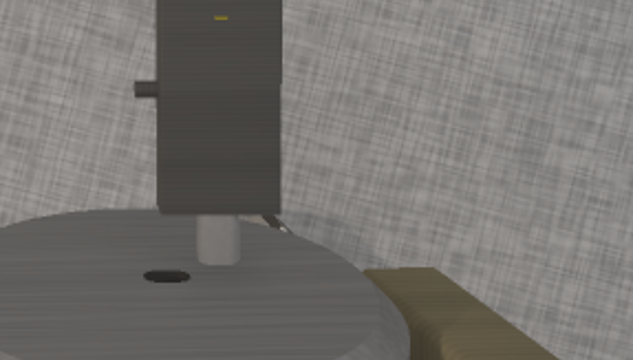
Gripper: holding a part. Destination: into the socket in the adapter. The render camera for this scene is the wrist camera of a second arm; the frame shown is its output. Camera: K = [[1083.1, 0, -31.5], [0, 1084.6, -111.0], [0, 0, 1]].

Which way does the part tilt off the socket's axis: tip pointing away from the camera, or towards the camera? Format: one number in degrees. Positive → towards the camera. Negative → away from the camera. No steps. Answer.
-2
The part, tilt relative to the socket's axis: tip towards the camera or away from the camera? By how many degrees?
Away, 2°
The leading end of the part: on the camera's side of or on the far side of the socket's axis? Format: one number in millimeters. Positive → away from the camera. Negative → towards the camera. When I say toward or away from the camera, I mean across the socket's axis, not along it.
4.6
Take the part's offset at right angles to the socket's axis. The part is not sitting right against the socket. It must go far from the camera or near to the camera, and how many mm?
Near to the camera, by 4.6 mm.
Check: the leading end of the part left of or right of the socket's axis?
Right
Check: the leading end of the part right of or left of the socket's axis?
Right
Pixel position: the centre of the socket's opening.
(167, 276)
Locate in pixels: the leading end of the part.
(217, 259)
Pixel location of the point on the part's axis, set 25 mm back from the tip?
(217, 14)
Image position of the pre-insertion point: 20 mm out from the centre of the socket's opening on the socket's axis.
(164, 72)
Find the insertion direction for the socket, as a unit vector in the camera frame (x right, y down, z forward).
[0.02, 1.00, 0.04]
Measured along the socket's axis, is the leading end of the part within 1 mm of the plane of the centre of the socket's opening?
Yes
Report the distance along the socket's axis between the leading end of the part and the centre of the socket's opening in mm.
0.2 mm
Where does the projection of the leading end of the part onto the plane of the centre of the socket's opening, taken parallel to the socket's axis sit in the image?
(217, 261)
